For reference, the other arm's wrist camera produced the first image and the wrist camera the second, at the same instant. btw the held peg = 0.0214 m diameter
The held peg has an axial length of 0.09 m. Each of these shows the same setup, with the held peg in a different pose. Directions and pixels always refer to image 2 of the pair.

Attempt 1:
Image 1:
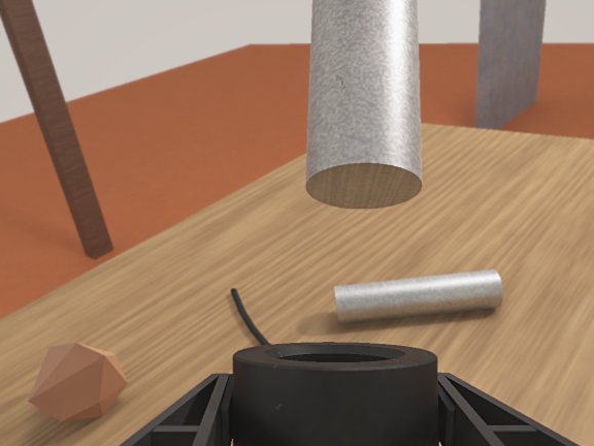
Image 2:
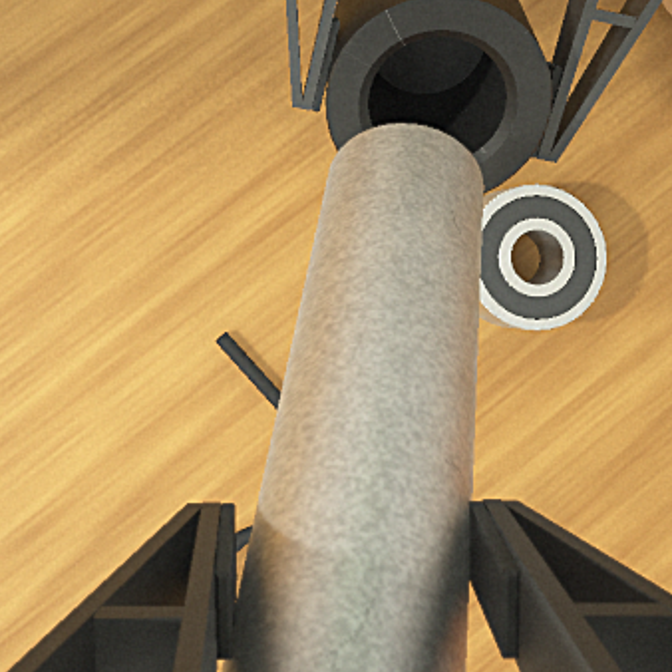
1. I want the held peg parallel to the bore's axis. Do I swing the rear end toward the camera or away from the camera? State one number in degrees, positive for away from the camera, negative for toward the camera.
-12

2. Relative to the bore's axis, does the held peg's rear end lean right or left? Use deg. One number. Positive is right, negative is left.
-7

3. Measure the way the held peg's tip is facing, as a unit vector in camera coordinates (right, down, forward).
[0.21, -0.65, 0.73]

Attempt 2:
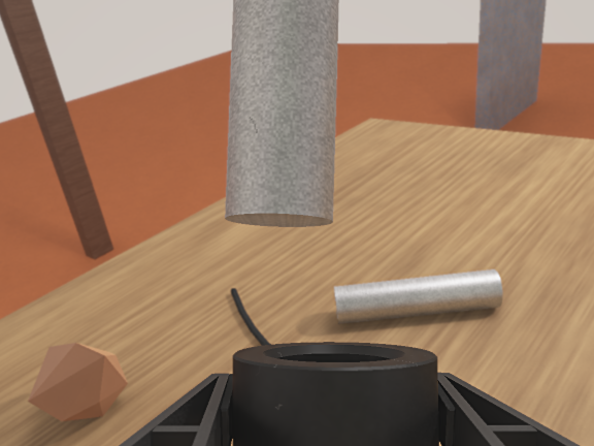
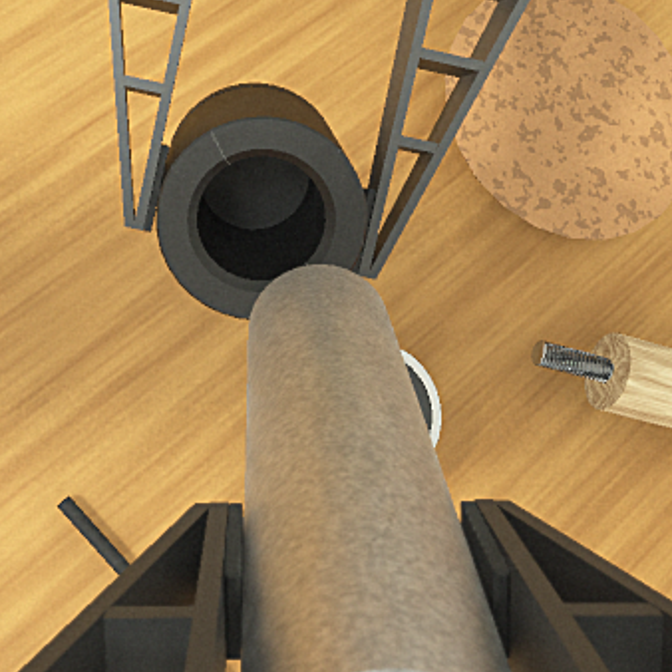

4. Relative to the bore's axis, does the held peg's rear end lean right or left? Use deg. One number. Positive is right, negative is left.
-2

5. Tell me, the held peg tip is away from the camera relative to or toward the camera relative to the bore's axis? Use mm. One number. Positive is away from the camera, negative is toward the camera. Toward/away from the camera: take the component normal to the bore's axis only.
+12

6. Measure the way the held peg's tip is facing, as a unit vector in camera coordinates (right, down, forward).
[0.04, -0.28, 0.96]

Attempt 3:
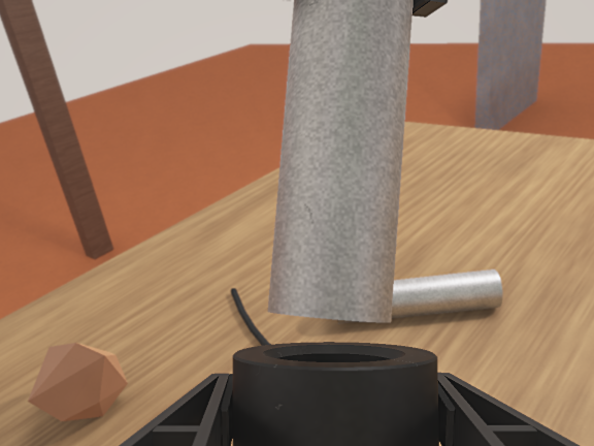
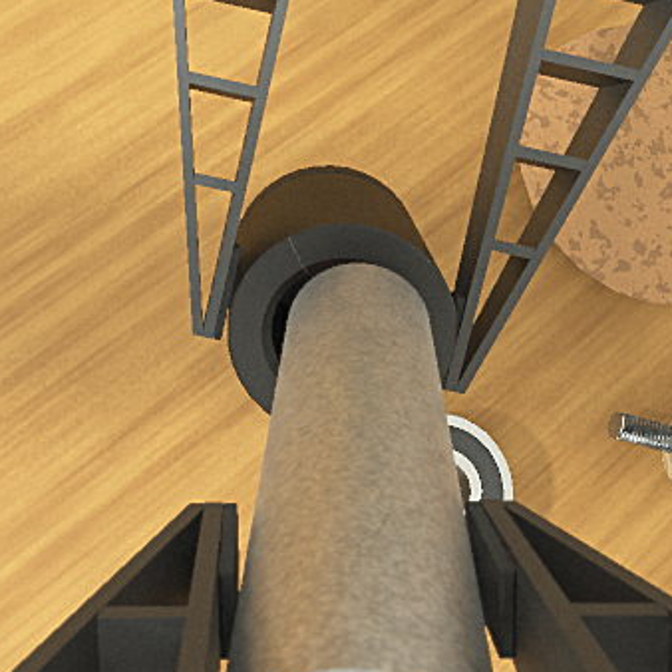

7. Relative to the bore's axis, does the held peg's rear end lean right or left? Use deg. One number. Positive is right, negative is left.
-5

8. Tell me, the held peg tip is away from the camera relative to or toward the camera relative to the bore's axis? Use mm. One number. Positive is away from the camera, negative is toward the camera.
-3

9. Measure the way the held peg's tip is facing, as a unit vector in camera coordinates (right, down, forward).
[0.13, -0.28, 0.95]

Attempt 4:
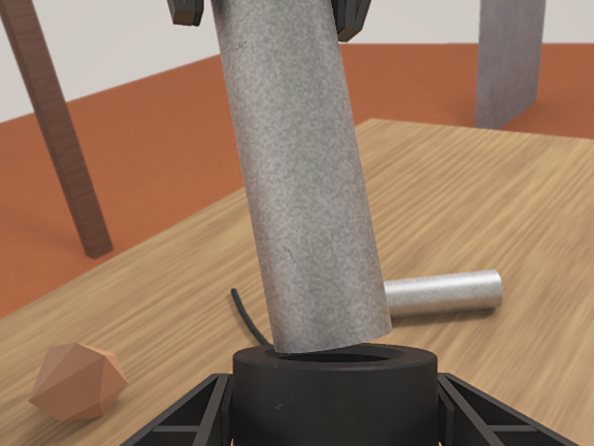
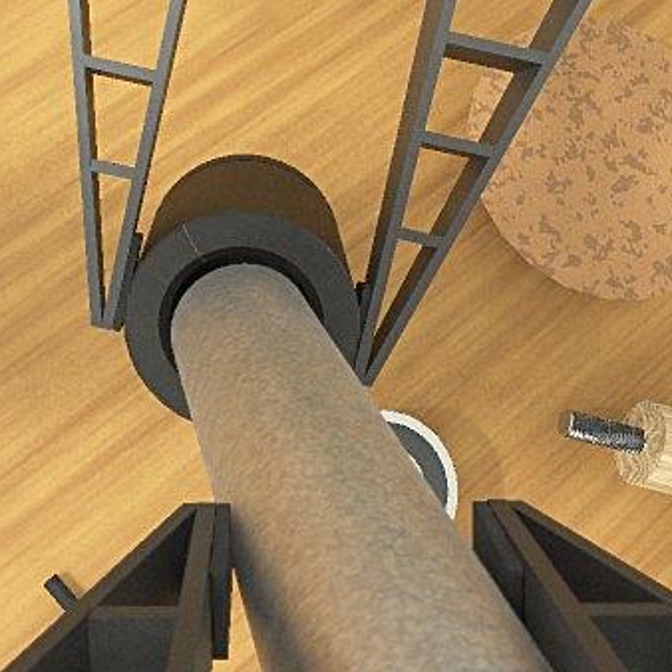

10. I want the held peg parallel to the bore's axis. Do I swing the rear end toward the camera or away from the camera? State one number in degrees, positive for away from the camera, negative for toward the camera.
0

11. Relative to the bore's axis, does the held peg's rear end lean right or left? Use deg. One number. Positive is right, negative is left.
+10

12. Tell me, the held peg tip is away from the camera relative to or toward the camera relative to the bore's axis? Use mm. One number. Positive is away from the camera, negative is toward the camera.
0

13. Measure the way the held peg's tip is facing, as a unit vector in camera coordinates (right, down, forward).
[-0.14, -0.28, 0.95]

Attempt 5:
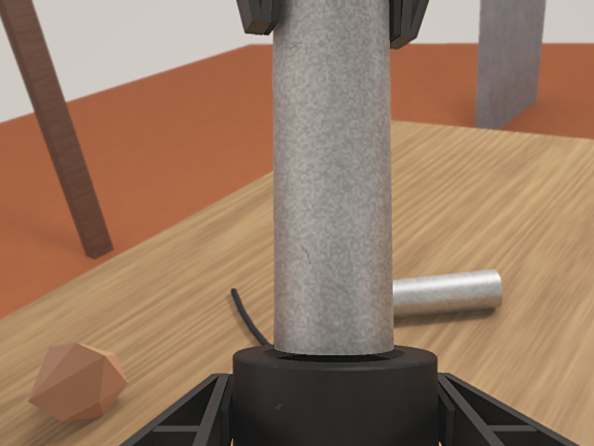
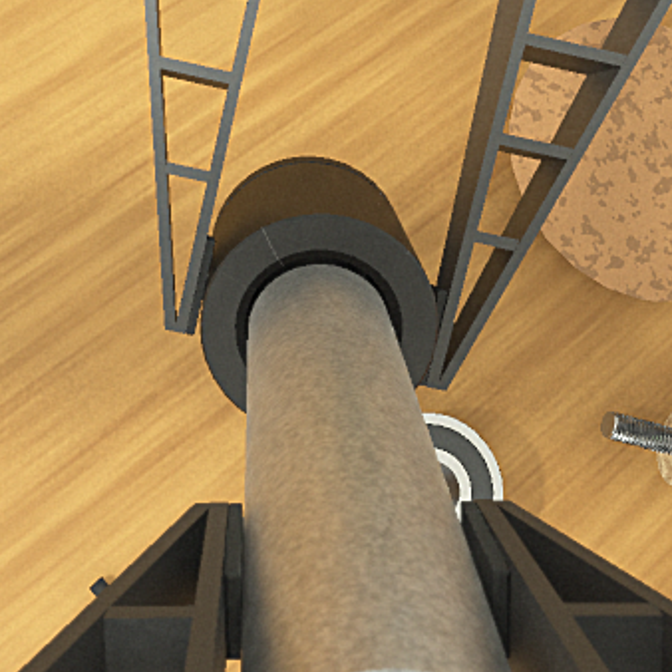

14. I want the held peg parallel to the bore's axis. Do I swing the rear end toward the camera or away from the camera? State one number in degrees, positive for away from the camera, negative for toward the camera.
0

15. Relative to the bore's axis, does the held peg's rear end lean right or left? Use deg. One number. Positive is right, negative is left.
0

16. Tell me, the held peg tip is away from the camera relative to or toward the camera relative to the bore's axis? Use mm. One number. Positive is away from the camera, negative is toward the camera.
0

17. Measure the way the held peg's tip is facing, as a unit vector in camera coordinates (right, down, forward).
[0.04, -0.28, 0.96]
